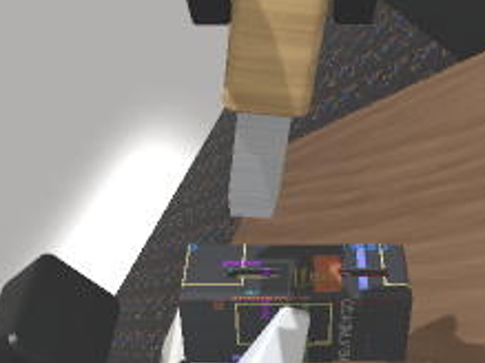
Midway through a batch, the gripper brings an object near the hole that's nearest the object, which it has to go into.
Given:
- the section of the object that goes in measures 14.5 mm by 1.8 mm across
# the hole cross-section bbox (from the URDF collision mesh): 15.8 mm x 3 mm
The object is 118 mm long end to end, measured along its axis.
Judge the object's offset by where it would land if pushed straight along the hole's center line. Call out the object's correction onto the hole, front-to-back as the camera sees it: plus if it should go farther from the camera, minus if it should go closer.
+1.5 mm
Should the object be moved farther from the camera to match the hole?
Yes
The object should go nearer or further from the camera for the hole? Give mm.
Further, 1.5 mm.
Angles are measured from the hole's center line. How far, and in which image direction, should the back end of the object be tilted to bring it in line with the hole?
7° to the left
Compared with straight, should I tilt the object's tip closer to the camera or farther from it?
Closer to the camera.
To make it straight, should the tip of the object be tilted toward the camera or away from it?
The tip should be tilted 4° toward the camera.
